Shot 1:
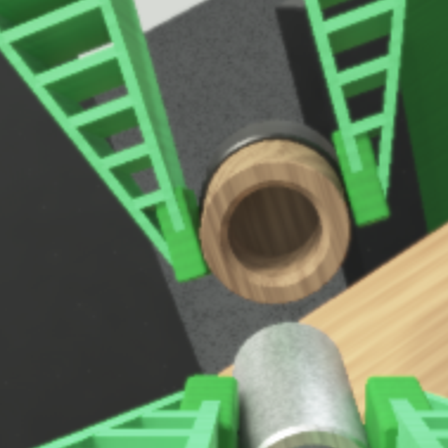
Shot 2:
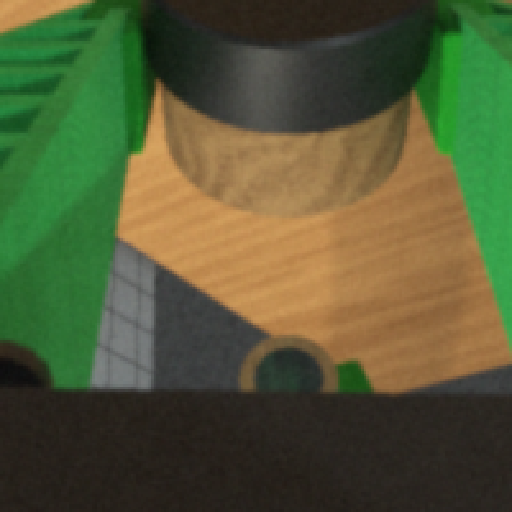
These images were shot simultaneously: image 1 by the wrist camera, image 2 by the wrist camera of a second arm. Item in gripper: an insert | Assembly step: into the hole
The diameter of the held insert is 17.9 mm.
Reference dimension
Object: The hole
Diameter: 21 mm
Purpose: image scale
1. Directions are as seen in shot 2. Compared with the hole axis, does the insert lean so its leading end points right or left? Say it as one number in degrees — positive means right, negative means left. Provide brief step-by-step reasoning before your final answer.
Leading end at [288, 378]
10 mm back along its center line: [291, 405]
If it were straight, that would be at [287, 406]
The difference has a component of 3.7 px right
At about 5.34 px/mm, that's 3.7 / 5.34 = 0.7 mm
Its rear end leans asin(0.7 / 10) = 4° that way, so its leading end points left
=> -4
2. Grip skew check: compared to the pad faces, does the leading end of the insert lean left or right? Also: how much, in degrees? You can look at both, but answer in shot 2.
Unclear from this view: somewhere between 22° left and 6° right. I'd look again from closer, or from another side.
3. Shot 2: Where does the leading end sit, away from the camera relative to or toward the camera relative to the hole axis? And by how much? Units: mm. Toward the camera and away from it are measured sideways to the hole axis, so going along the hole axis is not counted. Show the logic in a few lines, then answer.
Shot 2: leading end at [288, 378], hole at [283, 125]
Shot 1: leading end at [288, 373], hole at [274, 235]
Let g be the gap along the axis, d the offset away from shot 2's camera, and s the offset to the right in shot 2
s ≈ 1.9 mm
In shot 2 it looks 45.9 mm out along the axis: 0.7 g - 0.72 d + 0.01 s = 45.9
In shot 1 it looks 21.6 mm out along the axis: 0.33 g + 0.89 d - 0.33 s = 21.6
Solving: g = 66.0 mm, d = 0.5 mm
=> 0.5 mm away
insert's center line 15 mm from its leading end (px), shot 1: [297, 420]
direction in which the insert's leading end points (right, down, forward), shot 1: [0.00, -0.53, 0.85]
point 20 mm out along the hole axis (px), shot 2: [281, 217]
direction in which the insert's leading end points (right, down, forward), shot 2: [-0.13, -0.73, -0.67]
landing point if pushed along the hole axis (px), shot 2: [297, 123]
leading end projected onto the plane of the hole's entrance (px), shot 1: [283, 234]
